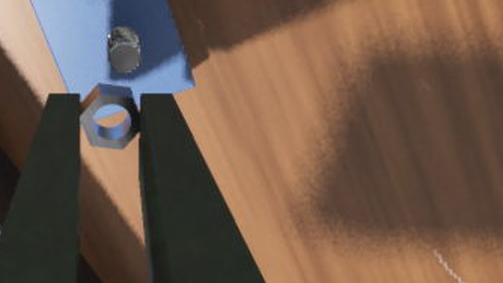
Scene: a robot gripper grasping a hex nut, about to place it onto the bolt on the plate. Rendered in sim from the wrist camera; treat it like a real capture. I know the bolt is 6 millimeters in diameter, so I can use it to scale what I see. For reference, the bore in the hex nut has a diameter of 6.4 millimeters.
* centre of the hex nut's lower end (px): (109, 110)
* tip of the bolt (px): (124, 58)
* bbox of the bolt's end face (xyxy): [108, 43, 140, 73]
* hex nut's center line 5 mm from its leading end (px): (111, 122)
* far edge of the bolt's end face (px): (124, 73)
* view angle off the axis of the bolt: 19.9°
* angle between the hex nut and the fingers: 3.1°
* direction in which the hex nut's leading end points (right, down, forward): [-0.05, -0.40, 0.92]
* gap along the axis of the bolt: 10.6 mm
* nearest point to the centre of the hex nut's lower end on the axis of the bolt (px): (125, 79)
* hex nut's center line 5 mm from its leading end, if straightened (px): (109, 122)
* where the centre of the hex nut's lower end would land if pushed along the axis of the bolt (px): (108, 87)
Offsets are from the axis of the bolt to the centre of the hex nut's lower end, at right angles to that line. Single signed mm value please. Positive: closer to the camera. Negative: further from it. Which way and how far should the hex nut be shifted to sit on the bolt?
5.5
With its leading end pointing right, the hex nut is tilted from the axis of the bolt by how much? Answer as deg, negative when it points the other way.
-3.7
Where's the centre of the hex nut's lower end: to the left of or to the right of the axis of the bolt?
left
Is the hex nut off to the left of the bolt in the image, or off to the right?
It's off to the left.
